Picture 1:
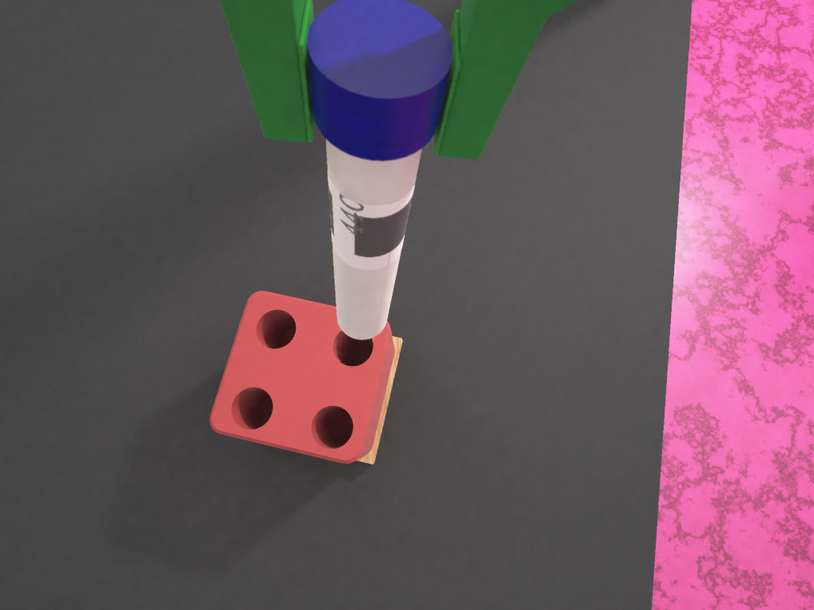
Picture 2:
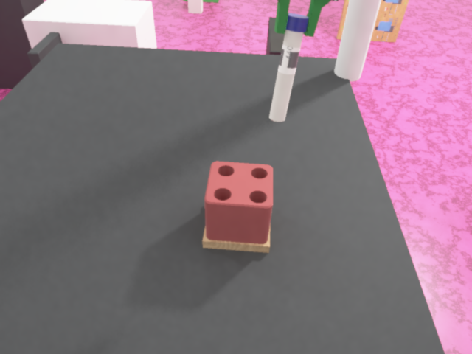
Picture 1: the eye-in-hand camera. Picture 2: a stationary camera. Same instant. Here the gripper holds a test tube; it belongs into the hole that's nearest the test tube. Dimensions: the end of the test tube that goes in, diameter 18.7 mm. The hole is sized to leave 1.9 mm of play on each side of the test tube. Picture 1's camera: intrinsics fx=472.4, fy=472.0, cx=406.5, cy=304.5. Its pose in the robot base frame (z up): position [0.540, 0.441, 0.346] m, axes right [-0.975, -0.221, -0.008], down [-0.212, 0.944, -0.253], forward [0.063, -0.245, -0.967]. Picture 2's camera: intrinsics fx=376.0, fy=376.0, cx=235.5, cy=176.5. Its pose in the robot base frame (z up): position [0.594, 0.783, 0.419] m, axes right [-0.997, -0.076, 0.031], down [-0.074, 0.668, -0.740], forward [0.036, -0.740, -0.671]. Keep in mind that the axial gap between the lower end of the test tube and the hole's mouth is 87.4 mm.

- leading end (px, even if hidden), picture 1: (362, 317)
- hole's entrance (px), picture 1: (353, 346)
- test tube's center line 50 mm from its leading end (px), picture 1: (366, 251)
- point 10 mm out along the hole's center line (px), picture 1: (350, 343)
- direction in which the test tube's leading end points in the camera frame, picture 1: [-0.11, 0.39, 0.91]
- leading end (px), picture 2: (276, 119)
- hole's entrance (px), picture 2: (259, 173)
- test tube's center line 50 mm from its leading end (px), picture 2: (285, 77)
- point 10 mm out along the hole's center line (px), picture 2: (259, 167)
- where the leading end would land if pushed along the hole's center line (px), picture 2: (270, 174)
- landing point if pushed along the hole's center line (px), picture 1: (377, 353)
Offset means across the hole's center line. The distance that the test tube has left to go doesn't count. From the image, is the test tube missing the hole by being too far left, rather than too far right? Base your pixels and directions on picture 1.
No
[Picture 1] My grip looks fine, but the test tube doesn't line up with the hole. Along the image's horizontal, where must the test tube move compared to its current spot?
To the left of it.
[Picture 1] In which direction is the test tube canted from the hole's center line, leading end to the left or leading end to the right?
left
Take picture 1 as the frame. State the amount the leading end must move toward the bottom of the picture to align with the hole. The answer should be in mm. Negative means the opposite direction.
-3.8
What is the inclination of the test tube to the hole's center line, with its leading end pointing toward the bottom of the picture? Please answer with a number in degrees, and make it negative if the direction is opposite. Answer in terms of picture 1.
8
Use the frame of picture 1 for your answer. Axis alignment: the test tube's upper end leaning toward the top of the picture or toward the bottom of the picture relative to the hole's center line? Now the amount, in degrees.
up, 8°
